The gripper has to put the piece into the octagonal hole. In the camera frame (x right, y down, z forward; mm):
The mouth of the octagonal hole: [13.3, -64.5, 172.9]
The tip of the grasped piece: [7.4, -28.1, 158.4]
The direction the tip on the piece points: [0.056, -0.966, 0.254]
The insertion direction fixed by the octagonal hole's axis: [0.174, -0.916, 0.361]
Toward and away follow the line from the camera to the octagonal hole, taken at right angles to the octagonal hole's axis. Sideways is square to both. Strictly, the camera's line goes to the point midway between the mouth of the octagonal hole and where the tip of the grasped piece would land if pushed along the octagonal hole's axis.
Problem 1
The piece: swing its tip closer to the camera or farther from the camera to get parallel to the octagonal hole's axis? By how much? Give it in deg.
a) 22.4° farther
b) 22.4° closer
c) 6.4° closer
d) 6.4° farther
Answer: d
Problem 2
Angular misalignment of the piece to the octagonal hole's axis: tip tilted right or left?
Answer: left
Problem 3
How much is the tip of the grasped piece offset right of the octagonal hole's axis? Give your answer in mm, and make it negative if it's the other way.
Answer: 1.0
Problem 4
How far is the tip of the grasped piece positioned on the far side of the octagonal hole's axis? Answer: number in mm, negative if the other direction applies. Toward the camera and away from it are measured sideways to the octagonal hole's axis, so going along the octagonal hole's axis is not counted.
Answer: -0.2
